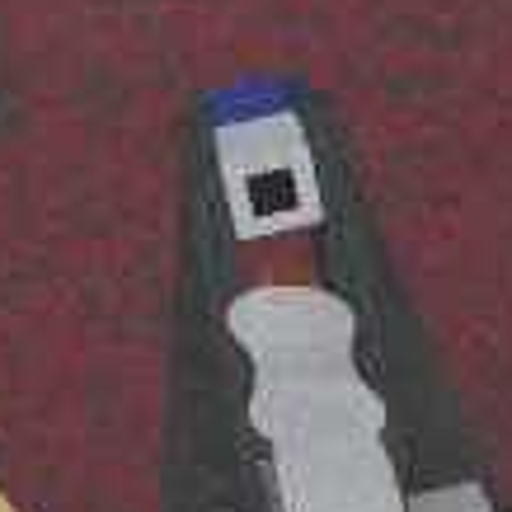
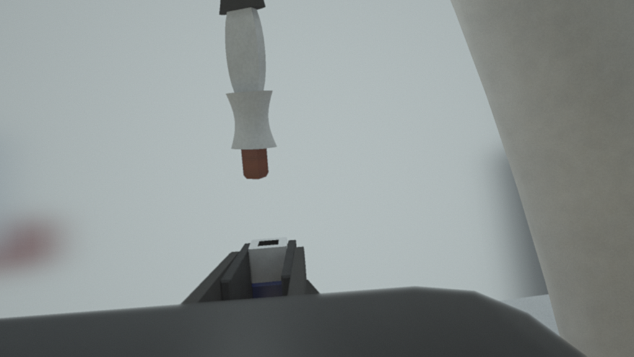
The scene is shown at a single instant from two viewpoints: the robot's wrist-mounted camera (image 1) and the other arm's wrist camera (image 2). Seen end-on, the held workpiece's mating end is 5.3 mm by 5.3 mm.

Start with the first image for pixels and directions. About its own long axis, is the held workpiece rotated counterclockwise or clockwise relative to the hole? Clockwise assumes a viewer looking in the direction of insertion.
clockwise

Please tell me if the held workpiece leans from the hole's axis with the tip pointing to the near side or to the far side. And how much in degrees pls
near side, 5 degrees

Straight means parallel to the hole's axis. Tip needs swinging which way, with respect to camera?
Away from the camera.

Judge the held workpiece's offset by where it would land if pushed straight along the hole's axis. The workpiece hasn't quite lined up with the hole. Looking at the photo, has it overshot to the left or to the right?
It has overshot to the left.
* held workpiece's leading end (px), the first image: (279, 275)
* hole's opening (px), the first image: (272, 192)
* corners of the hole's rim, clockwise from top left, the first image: (243, 177), (292, 165), (301, 208), (253, 219)
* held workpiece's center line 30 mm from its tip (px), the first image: (327, 449)
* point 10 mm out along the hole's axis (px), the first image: (284, 231)
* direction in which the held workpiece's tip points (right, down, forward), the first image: [-0.21, -0.59, 0.78]
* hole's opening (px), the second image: (268, 242)
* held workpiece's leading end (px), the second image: (256, 177)
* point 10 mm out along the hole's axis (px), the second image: (265, 209)
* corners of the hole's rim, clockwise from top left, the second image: (259, 241), (279, 239), (278, 244), (257, 246)
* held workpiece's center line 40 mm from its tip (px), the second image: (243, 34)
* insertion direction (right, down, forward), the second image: [0.07, 0.99, 0.10]
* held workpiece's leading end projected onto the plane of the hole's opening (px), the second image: (261, 243)
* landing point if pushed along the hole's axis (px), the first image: (257, 195)

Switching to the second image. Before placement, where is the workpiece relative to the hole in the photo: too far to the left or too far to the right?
It's too far to the left.
